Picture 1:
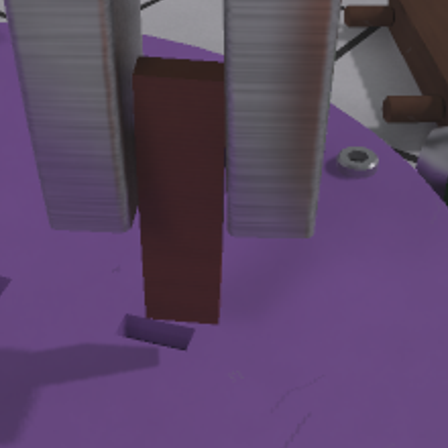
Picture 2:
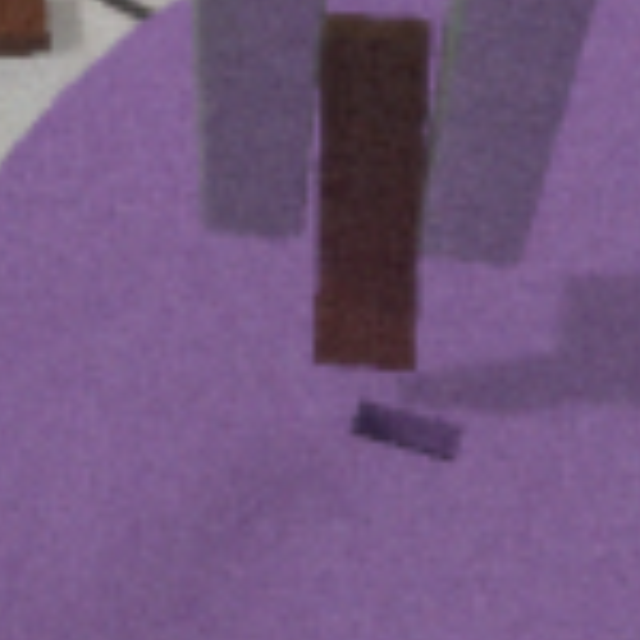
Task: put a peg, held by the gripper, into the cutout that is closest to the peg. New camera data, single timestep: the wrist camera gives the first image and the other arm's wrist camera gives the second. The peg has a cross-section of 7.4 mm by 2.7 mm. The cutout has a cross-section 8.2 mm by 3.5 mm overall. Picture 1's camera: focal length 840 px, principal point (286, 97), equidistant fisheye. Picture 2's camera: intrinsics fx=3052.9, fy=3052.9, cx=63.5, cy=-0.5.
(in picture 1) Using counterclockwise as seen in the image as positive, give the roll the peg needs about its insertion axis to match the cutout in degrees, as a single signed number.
-12.0

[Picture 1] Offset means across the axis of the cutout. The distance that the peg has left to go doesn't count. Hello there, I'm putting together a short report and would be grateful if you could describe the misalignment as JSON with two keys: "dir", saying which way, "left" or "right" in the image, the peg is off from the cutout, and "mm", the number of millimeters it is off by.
{"dir": "right", "mm": 3}

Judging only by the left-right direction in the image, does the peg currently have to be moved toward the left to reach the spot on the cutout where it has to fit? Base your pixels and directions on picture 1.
Yes

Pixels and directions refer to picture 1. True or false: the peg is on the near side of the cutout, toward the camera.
True

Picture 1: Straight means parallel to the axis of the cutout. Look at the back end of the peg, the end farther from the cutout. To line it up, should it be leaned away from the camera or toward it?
Away

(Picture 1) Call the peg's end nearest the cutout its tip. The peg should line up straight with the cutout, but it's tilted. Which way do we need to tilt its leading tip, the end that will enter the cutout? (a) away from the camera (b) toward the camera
b

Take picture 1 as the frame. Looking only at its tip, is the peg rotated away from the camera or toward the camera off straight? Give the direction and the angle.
Away from the camera, 7.6°
